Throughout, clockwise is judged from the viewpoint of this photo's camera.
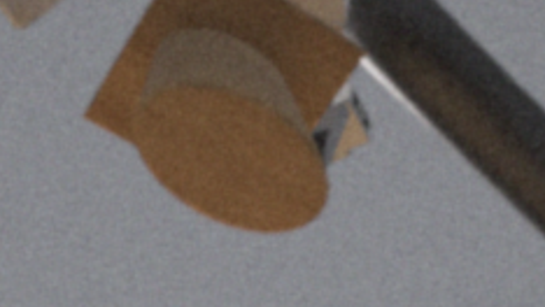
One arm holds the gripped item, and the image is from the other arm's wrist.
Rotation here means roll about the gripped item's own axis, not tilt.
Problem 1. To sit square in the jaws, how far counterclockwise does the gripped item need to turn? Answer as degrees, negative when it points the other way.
-28
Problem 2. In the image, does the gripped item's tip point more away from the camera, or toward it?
toward
